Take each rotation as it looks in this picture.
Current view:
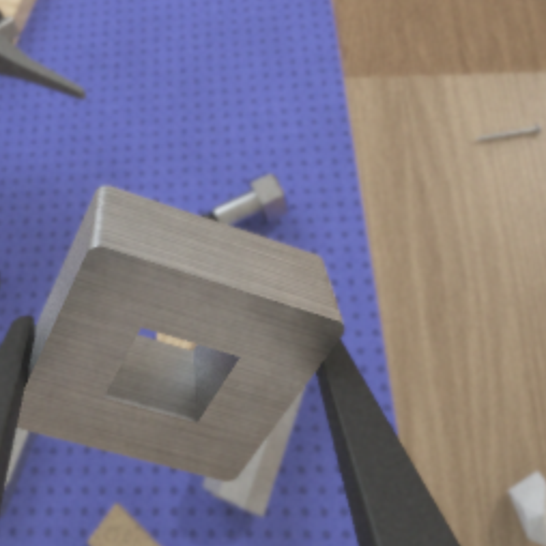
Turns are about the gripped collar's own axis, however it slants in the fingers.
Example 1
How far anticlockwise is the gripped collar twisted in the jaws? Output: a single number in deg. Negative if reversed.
-24
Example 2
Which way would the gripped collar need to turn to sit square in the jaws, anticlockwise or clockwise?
Anticlockwise
